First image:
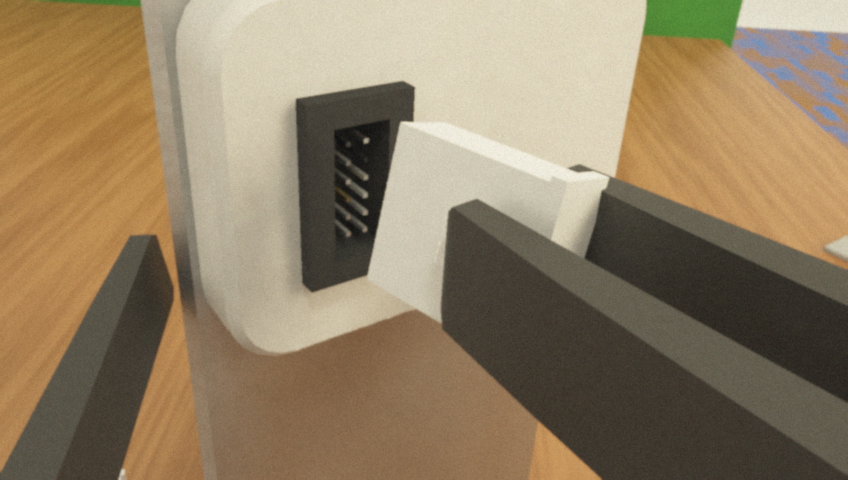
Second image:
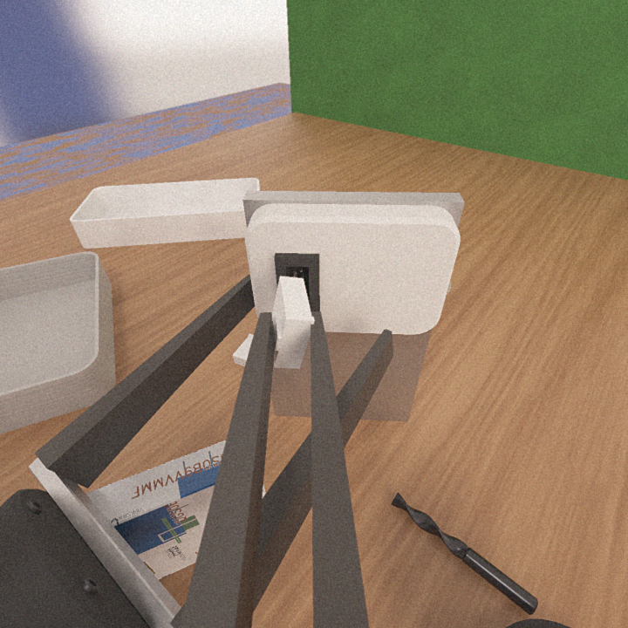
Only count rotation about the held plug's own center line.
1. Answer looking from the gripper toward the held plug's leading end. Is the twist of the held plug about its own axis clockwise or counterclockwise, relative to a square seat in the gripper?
Clockwise

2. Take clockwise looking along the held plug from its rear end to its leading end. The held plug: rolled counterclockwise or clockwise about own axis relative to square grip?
Clockwise

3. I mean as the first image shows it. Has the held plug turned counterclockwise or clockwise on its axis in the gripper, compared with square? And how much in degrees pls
Clockwise, 14 degrees

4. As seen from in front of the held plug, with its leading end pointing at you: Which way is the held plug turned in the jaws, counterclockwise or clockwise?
Counterclockwise
